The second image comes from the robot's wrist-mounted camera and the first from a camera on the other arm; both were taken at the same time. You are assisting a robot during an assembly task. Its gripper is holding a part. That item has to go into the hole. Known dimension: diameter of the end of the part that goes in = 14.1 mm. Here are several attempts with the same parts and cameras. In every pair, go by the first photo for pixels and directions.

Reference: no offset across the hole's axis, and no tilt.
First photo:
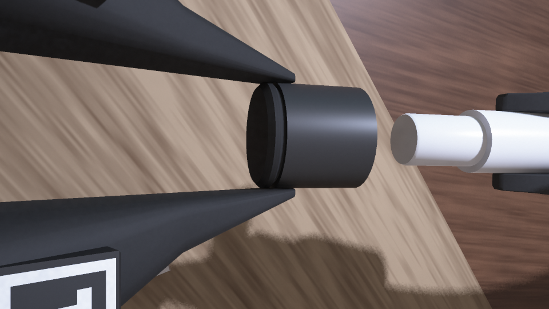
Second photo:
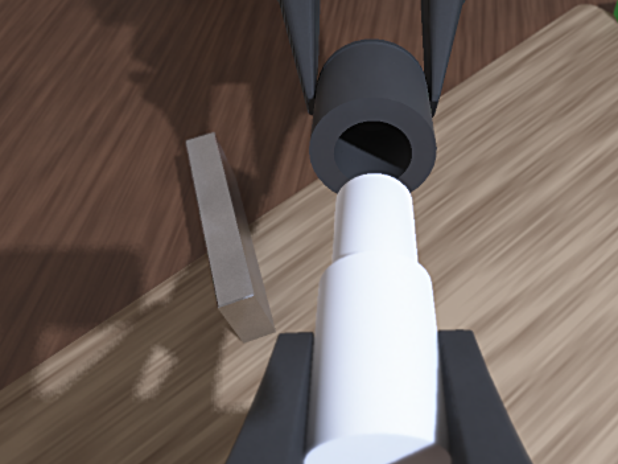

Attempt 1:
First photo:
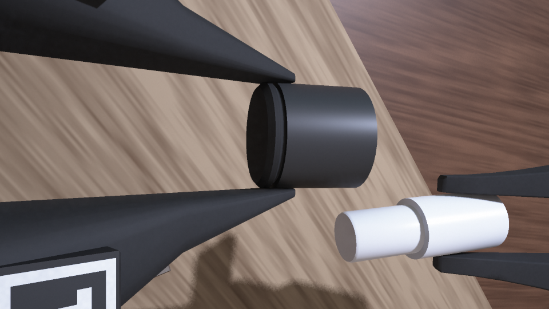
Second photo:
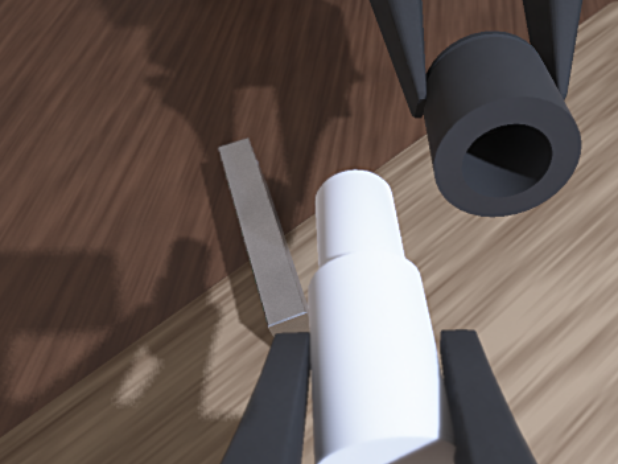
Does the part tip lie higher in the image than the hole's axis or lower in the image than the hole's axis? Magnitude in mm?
lower, 26.6 mm

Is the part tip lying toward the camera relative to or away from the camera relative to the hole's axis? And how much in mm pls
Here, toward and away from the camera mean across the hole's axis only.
away, 9.2 mm

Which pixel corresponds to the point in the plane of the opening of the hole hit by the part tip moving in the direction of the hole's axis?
(340, 237)

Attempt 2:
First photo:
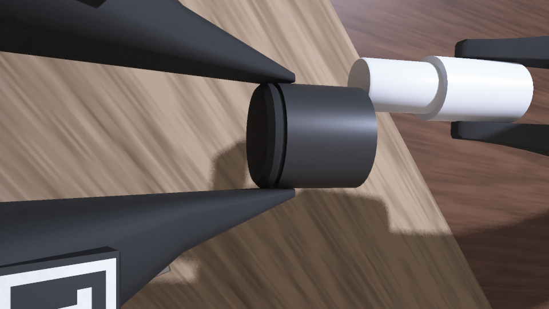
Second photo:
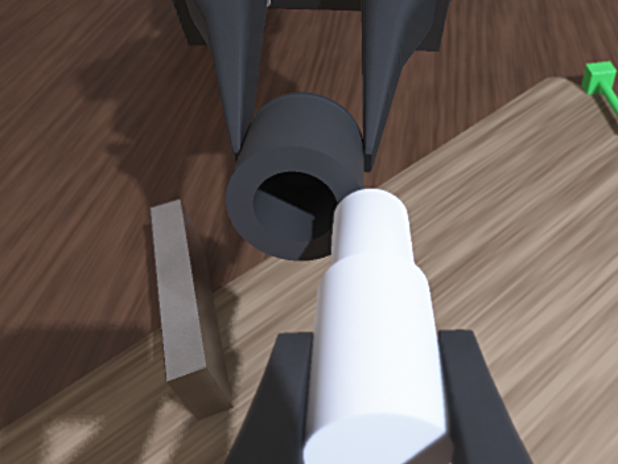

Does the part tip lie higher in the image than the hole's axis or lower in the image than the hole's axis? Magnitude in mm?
higher, 14.0 mm

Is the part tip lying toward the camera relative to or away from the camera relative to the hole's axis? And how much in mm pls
away, 2.6 mm

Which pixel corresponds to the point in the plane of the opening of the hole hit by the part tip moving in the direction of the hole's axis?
(352, 84)

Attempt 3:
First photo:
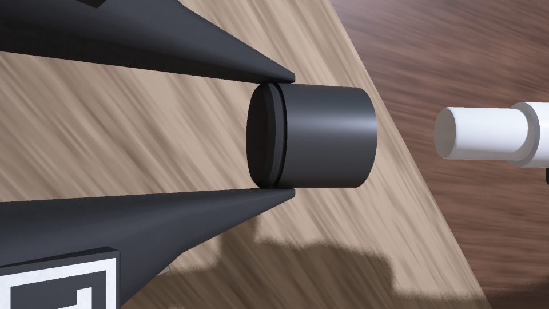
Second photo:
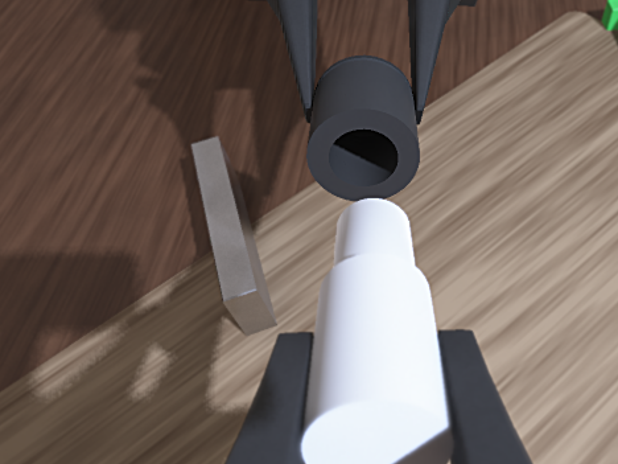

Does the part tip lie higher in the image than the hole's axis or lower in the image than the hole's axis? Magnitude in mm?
higher, 2.0 mm

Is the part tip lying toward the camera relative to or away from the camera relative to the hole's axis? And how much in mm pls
toward, 2.4 mm

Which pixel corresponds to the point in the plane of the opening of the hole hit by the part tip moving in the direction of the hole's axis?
(357, 130)
